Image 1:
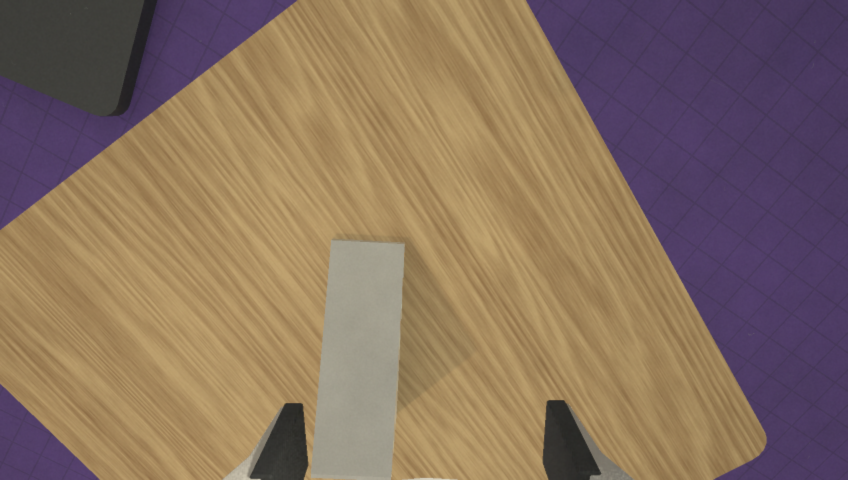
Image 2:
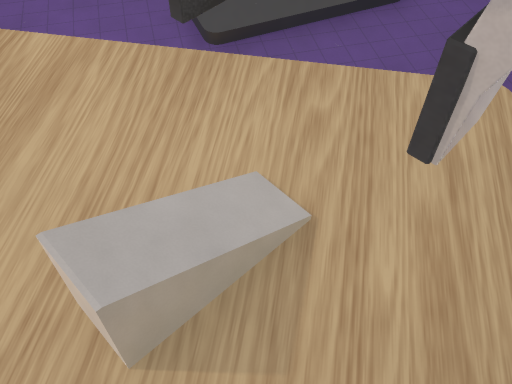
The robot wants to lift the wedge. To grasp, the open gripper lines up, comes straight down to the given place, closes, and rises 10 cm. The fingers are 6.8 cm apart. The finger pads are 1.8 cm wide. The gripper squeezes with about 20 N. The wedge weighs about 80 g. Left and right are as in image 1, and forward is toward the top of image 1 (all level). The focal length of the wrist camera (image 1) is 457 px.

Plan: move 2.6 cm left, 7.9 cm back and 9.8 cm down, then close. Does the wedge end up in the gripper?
No.

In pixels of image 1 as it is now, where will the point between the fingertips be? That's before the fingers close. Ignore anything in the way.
[376, 436]

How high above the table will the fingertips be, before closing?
0.6 cm
